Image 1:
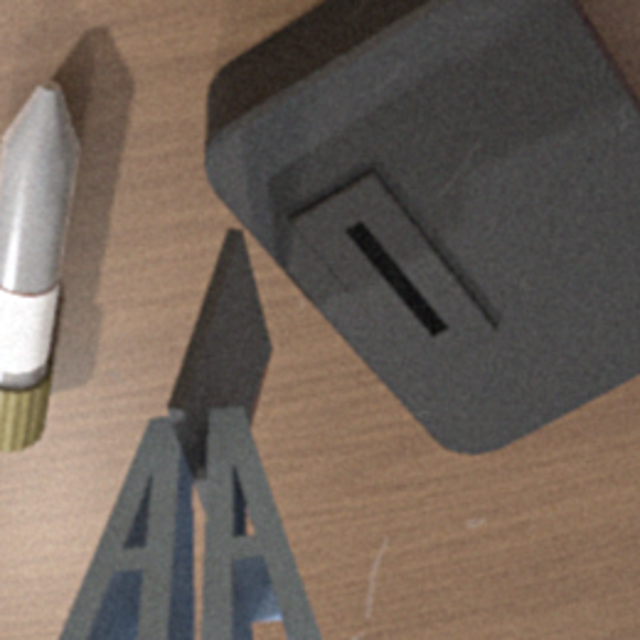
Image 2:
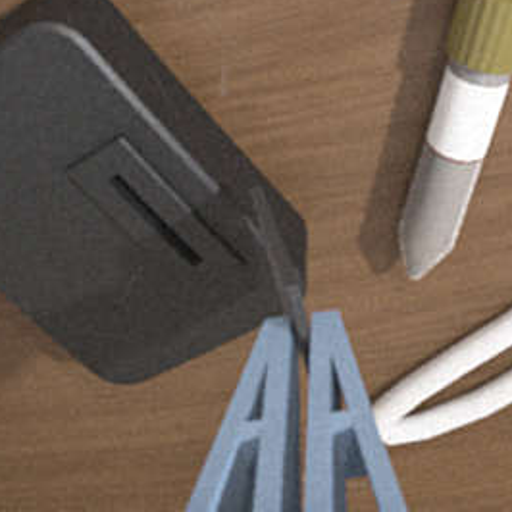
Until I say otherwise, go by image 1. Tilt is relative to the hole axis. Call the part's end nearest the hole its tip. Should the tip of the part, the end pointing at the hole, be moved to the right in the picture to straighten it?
No
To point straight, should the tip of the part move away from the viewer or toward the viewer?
away
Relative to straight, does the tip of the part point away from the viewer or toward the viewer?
toward
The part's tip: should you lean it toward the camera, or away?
away
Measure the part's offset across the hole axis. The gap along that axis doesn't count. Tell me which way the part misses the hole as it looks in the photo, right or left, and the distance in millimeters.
Left, 20.8 millimeters
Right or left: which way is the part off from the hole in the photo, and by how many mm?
Left, 20.8 mm
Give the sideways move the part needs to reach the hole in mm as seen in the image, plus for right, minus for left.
+20.8 mm
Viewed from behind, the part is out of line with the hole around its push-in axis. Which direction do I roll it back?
Counterclockwise
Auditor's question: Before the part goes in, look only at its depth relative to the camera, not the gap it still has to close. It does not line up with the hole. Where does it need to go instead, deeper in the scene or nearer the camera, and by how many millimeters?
Deeper in the scene, 4.1 mm
